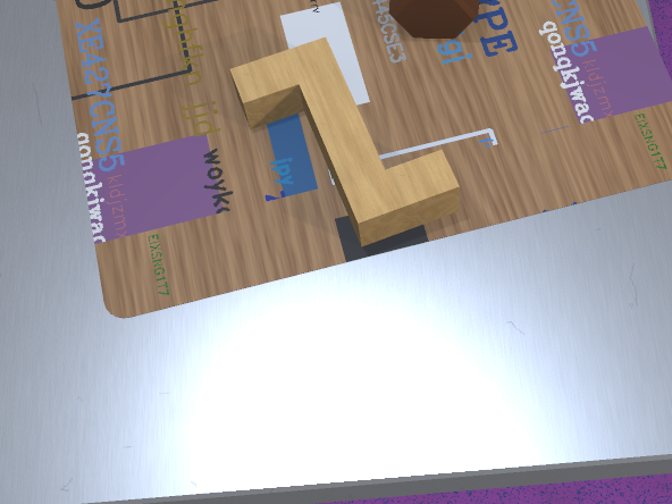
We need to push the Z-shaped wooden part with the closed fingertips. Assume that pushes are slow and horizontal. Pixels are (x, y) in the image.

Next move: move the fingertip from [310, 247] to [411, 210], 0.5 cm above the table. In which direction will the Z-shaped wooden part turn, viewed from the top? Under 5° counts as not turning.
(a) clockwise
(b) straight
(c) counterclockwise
c
